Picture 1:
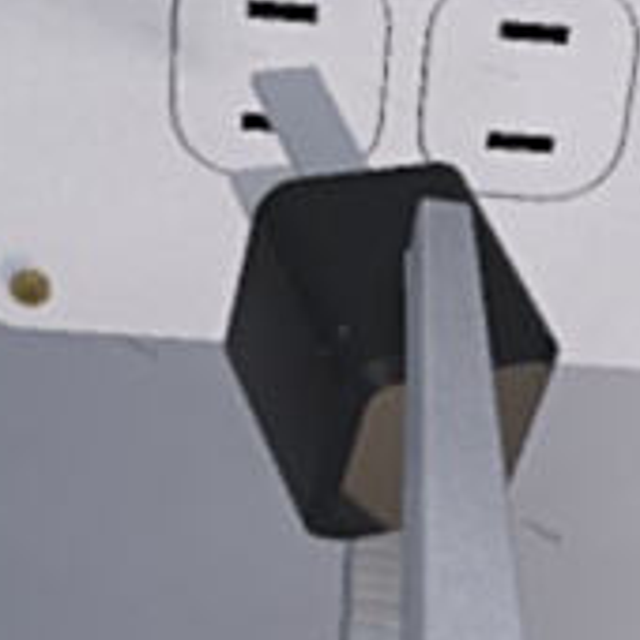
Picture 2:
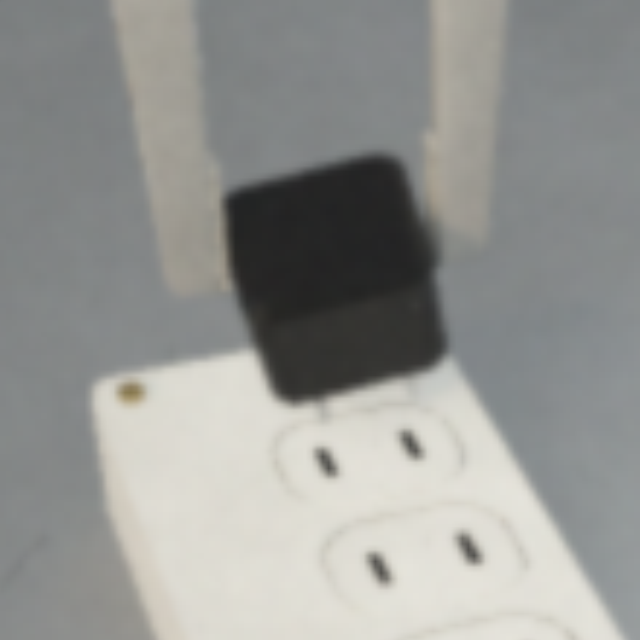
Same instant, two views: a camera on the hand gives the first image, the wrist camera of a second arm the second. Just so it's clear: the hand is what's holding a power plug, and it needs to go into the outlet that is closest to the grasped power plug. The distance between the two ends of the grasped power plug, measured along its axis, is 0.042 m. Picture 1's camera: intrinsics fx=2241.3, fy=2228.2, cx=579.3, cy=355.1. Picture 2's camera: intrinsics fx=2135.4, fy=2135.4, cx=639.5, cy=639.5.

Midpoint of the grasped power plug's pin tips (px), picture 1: (270, 121)
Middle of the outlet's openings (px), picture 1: (279, 68)
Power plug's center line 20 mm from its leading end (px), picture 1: (345, 270)
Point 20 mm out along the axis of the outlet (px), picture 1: (267, 173)
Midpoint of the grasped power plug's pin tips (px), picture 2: (365, 392)
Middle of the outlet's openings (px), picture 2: (368, 453)
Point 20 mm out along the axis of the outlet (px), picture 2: (363, 336)
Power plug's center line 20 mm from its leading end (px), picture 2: (346, 320)
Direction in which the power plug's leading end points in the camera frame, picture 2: [0.01, 0.36, 0.93]
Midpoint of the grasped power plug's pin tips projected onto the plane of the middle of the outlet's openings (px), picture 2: (368, 452)
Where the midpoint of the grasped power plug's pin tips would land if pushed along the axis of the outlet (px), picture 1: (276, 68)
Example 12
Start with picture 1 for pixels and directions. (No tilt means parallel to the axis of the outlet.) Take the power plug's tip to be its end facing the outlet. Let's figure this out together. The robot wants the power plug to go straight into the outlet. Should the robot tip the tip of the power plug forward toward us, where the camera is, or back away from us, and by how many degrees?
Back away from us, 12.8 degrees.
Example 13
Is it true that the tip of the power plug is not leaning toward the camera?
No
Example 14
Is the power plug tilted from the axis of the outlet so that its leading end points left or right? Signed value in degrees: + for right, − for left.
-23.9
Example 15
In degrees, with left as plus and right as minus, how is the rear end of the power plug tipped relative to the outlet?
-23.9°
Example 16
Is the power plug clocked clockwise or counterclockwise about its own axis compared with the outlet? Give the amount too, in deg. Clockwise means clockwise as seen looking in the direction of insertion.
5.6° clockwise
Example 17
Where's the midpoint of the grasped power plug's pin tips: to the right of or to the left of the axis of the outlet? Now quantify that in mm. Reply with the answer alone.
0.3 mm left
